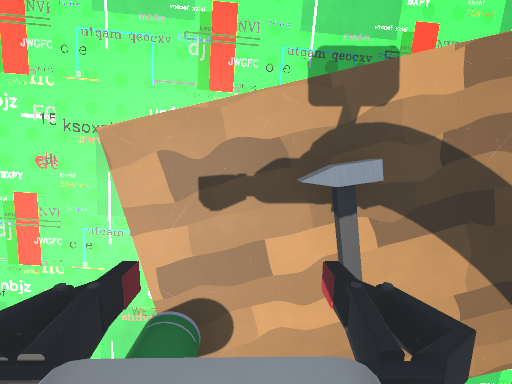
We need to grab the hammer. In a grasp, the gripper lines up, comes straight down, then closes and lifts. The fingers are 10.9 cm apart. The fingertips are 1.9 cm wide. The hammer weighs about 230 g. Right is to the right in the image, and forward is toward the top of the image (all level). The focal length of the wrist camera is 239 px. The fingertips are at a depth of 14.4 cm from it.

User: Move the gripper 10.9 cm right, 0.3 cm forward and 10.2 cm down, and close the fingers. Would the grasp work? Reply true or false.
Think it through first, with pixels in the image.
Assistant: Open fingertips: (292, 222) and (397, 222)
Their height above the table: 0.9 cm
Way in: clear.
The fingers overlap it by 0.6 cm from their tips.
Width at the pads: 2.0 cm
Once gripped, the pads press on it head-on.
Weight: about 230 g
Center of mass: (345, 183), 4.0 cm horizontally from the middle of where it's gripped
The pads can hold that.
Answer: true
